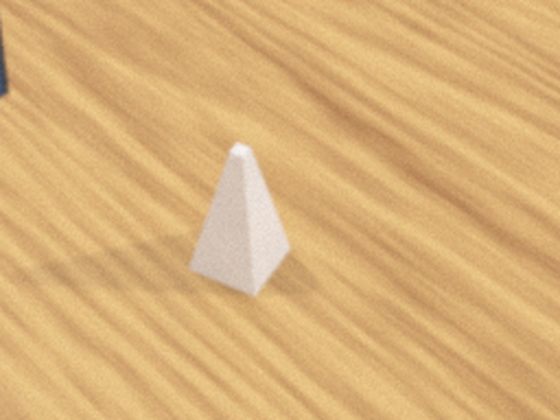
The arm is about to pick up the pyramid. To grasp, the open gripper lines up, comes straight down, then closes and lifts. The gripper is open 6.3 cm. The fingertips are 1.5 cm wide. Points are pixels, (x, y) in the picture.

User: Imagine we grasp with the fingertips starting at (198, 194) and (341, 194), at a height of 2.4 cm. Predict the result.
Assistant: It slips out as the fingers close.
